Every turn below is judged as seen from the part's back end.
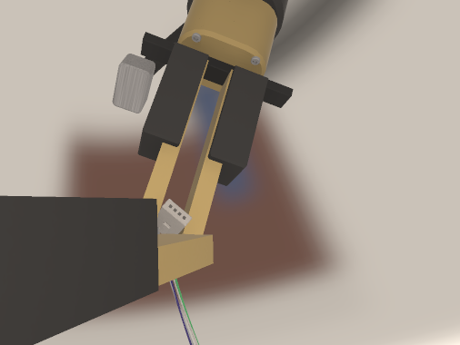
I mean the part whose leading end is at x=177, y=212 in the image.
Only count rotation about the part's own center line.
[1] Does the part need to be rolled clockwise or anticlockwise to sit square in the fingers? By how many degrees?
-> Clockwise, 22°
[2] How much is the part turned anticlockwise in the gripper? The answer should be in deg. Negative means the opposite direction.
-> 22
